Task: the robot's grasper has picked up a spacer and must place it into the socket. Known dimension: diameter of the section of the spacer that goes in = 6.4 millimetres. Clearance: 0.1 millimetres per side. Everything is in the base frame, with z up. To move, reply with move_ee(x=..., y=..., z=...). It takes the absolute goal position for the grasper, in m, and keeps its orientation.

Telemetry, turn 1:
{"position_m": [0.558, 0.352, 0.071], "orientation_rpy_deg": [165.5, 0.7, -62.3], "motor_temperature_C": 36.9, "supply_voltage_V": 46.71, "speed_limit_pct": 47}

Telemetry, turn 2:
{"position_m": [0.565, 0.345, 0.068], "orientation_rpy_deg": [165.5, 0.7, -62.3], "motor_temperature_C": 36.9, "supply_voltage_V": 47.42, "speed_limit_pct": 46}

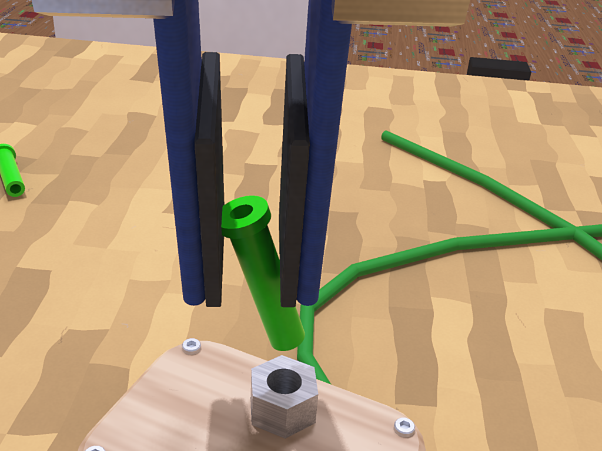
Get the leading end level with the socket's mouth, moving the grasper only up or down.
move_ee(x=0.565, y=0.345, z=0.057)

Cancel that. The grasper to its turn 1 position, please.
move_ee(x=0.558, y=0.352, z=0.071)
